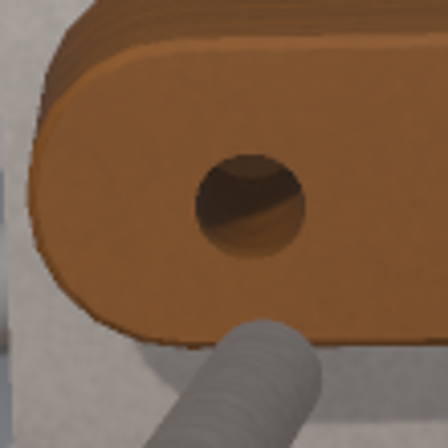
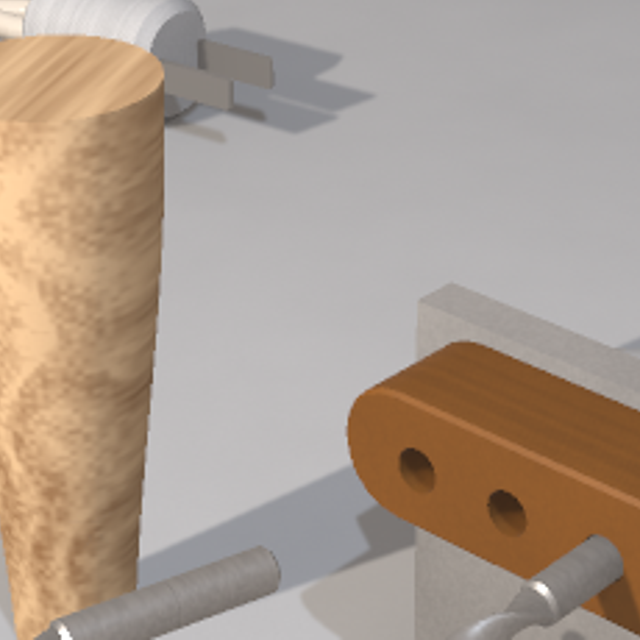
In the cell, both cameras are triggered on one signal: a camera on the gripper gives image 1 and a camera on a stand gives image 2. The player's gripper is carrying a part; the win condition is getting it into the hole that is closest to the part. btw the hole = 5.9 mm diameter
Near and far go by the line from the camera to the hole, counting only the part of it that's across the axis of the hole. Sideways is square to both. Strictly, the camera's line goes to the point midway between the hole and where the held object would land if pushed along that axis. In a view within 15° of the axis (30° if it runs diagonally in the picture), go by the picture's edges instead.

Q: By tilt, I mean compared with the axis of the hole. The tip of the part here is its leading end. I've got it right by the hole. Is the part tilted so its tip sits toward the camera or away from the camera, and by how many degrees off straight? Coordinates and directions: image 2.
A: Tip toward the camera, 6°
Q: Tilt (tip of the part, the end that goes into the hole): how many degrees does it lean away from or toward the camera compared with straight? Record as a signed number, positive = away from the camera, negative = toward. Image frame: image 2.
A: -6°
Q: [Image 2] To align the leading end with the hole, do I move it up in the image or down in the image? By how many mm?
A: Up, 1 mm
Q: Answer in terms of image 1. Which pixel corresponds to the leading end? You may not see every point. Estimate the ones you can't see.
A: (268, 372)
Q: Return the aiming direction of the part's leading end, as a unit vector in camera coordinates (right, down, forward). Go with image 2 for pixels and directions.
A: [0.78, -0.16, 0.61]
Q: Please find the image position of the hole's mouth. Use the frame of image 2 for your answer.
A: (417, 471)
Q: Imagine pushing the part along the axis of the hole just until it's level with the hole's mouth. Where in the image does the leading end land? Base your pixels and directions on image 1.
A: (267, 209)
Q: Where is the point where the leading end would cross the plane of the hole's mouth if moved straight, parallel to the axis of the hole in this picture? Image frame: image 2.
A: (422, 474)
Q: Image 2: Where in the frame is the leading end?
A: (269, 568)
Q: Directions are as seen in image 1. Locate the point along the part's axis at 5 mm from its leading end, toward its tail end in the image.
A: (247, 403)
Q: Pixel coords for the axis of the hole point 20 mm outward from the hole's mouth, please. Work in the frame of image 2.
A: (300, 542)
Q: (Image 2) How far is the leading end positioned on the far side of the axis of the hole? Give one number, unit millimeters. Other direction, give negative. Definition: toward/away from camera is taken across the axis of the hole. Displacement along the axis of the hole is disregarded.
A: -1
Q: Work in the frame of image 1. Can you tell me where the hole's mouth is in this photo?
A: (250, 206)
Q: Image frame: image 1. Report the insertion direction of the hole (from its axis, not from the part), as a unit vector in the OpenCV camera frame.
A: [0.06, -0.24, 0.97]
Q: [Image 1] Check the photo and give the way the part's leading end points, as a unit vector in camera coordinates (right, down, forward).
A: [0.25, -0.19, 0.95]
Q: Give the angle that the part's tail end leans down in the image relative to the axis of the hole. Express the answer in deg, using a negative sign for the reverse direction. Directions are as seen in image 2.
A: -10
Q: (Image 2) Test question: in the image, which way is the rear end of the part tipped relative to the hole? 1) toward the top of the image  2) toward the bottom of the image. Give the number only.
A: 1
